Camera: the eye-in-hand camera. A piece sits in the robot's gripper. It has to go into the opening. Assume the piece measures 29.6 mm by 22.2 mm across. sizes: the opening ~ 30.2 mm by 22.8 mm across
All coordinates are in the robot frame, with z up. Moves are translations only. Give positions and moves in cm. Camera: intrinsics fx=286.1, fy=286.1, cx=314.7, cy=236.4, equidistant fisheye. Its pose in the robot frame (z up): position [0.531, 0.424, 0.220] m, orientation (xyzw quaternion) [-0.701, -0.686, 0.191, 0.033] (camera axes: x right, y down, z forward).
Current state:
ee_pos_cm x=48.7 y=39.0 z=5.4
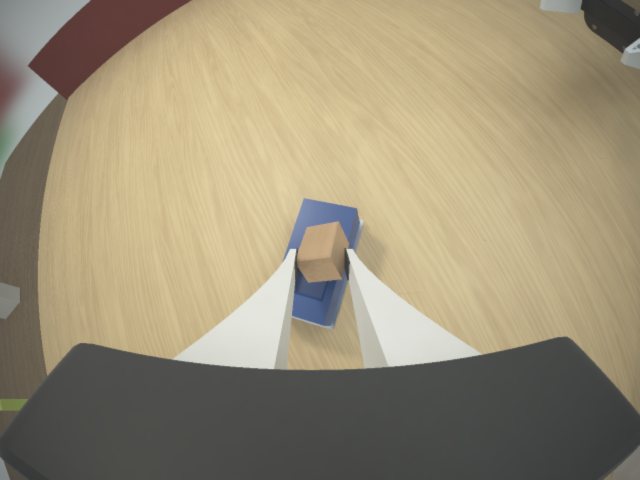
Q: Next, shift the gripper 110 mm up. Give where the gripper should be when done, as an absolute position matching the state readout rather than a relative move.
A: x=48.7 y=39.0 z=16.4
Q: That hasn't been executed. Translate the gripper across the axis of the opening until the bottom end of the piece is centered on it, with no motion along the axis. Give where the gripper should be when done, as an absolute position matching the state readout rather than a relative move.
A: x=49.0 y=37.5 z=5.4
